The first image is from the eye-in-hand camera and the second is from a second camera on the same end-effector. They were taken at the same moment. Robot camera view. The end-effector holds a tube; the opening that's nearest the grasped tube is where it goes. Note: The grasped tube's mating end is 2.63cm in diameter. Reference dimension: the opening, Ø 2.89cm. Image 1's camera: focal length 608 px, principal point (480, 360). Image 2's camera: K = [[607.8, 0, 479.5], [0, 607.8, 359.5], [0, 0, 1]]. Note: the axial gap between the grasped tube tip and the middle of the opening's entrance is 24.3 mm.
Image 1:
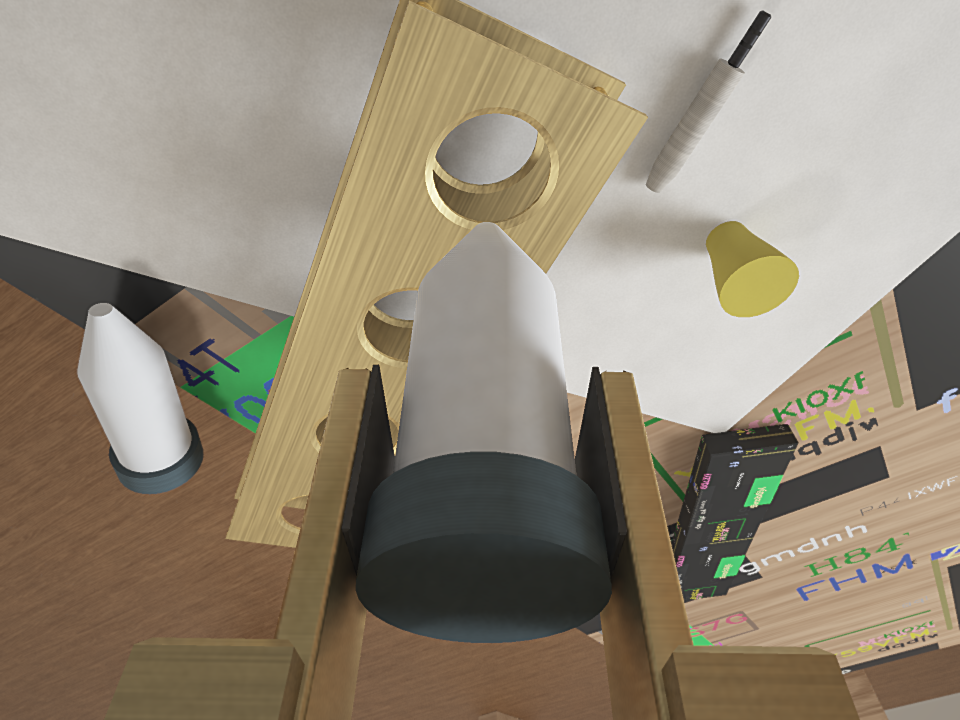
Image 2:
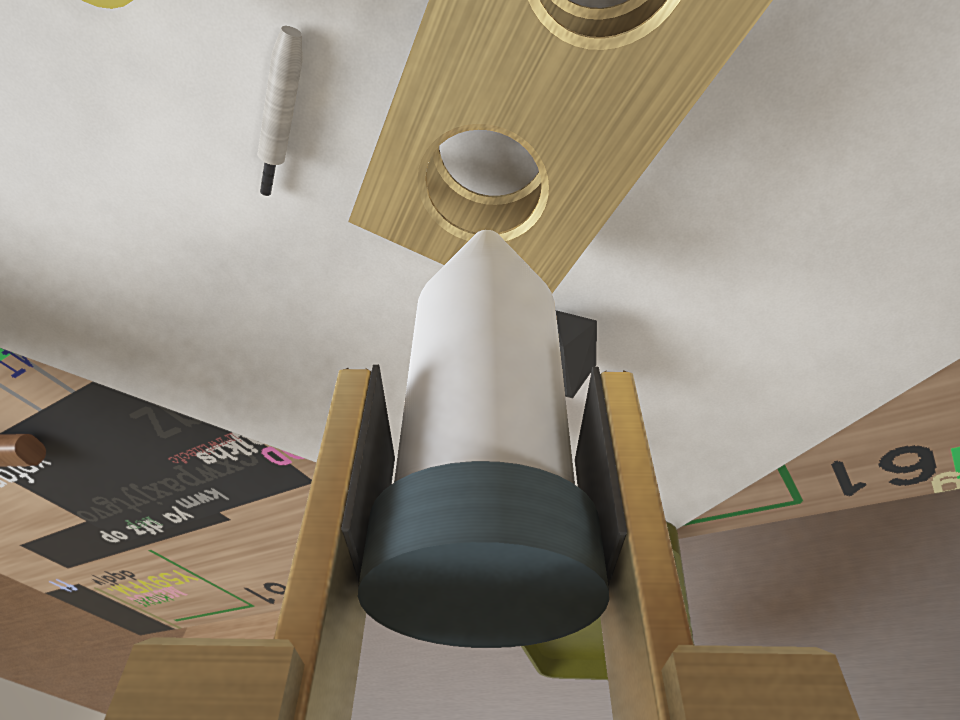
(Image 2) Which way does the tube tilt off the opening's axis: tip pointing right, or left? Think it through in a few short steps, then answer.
Tip at (486, 242)
50 mm back along its center line: (485, 423)
If it were straight, that would be at (451, 422)
The difference has a component of 32.7 px right
At about 6.24 px/mm, that's 32.7 / 6.24 = 5.2 mm
Its tail end leans asin(5.2 / 50) = 6° that way, so its tip points left
Answer: Left

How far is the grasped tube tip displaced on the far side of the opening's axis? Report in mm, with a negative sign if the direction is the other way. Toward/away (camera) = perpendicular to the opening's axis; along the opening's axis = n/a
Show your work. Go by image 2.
Image 2: tip at (486, 242), opening at (482, 188)
Image 1: tip at (486, 235), opening at (492, 174)
Let g be the gap along the axis, d the offset away from image 2's camera, and s the offset to the right in image 2
s ≈ 3.6 mm
In image 2 it looks 10.8 mm out along the axis: 0.51 g + 0.86 d - 0.02 s = 10.8
In image 1 it looks 11.9 mm out along the axis: 0.48 g - 0.81 d - 0.33 s = 11.9
Solving: g = 24.3 mm, d = -1.8 mm
Answer: -1.8

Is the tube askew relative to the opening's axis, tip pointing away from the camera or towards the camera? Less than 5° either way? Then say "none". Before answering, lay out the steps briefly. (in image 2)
Tip at (486, 242)
50 mm back along its center line: (485, 423)
If it were straight, that would be at (451, 422)
The difference has a component of 4.4 px towards the camera
At about 3.87 px/mm, that's 4.4 / 3.87 = 1.1 mm
Its tail end leans asin(1.1 / 50) = 1° that way, so its tip points away from the camera
Answer: none

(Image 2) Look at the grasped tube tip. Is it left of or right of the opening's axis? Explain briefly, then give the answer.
Tip at (486, 242), opening at (482, 188)
Gap along the axis ≈ 24.3 mm
Pushed straight in, it lands at (498, 185)
Its miss has a component of 14.6 px right
Scale that way ≈ 4.07 px/mm
Offset = 14.6 / 4.07 = 3.6 mm
Answer: Right
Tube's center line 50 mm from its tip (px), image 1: (485, 415)
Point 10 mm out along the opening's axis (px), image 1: (497, 195)
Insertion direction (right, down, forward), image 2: [0.12, -0.71, 0.69]
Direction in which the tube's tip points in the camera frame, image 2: [0.01, -0.71, 0.70]
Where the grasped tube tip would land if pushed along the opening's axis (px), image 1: (476, 178)
